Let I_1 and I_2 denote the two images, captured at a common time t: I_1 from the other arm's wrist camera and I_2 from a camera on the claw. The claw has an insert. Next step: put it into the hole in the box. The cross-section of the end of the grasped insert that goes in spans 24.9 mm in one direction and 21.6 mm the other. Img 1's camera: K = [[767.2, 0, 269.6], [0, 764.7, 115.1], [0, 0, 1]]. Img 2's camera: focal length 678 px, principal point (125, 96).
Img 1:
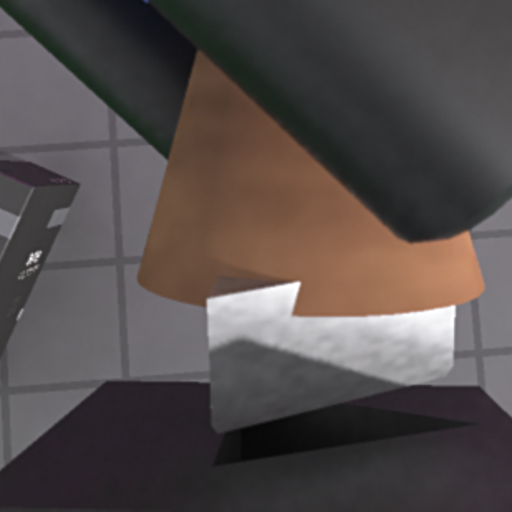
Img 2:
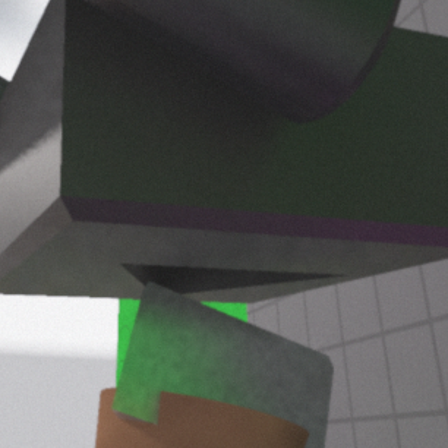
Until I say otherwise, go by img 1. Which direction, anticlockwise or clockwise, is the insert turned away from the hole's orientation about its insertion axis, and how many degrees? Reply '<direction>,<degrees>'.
clockwise,5
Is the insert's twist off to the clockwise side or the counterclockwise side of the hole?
clockwise
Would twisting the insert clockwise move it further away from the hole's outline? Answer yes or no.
Yes
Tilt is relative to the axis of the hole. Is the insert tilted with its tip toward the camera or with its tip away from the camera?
It's tilted 17° with its tip away from the camera.
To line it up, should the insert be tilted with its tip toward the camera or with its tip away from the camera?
Tilt it 17° with its tip toward the camera.
